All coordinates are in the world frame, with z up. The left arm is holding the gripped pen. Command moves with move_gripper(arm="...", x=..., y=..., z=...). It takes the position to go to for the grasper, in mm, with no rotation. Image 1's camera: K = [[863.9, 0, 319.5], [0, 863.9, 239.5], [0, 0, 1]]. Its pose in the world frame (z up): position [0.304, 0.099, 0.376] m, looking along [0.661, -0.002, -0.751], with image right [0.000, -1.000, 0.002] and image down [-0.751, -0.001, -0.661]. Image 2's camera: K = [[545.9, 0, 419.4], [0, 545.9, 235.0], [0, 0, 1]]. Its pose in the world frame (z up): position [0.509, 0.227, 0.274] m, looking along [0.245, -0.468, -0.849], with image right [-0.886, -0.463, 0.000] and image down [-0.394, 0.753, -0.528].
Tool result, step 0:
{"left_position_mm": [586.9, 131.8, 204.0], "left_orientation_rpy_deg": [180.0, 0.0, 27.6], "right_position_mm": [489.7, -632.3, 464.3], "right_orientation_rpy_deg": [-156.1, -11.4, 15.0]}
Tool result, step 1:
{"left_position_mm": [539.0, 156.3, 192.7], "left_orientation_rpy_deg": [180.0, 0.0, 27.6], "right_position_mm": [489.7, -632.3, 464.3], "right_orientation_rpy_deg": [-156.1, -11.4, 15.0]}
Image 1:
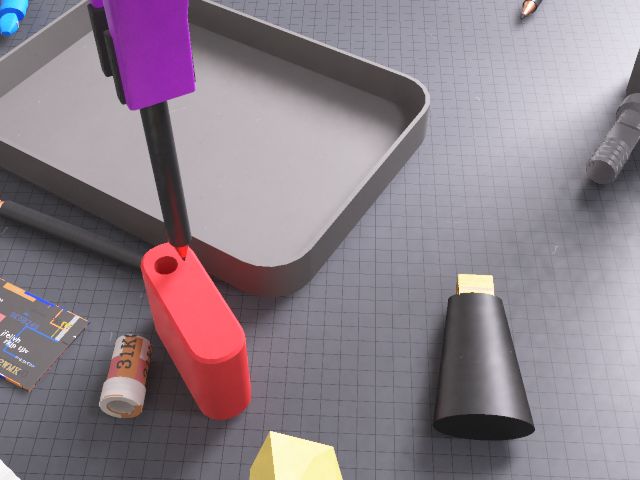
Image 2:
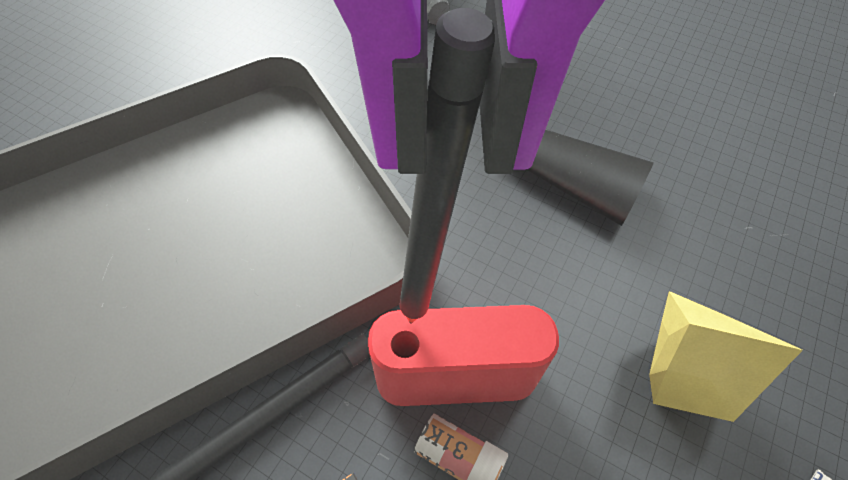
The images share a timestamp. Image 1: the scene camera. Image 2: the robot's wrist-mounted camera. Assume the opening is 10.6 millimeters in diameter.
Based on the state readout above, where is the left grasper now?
[539.0, 156.3, 192.7]
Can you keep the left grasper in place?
move_gripper(arm="left", x=539.0, y=156.3, z=192.7)
